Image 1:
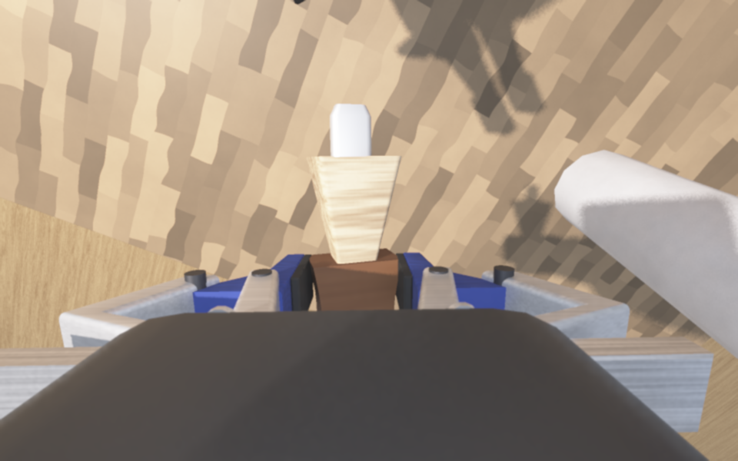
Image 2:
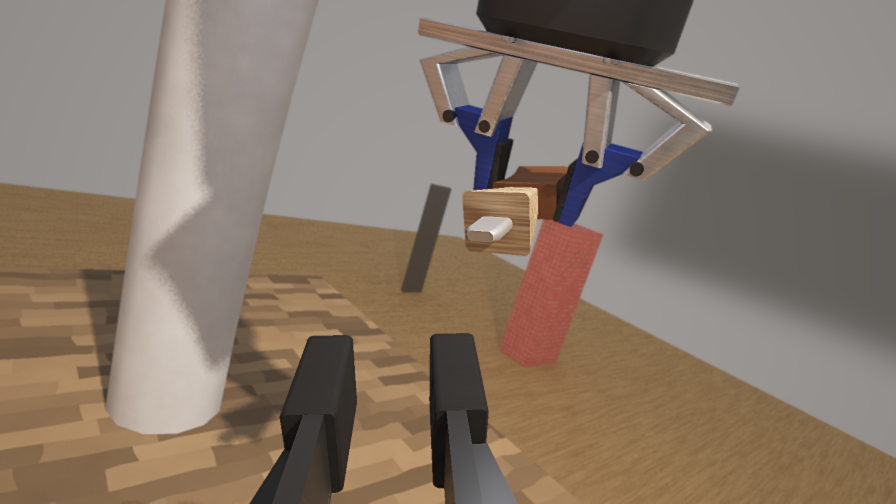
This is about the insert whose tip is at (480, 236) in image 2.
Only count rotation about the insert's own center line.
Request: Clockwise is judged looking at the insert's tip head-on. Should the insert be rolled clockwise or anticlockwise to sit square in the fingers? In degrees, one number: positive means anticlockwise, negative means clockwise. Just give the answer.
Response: -16
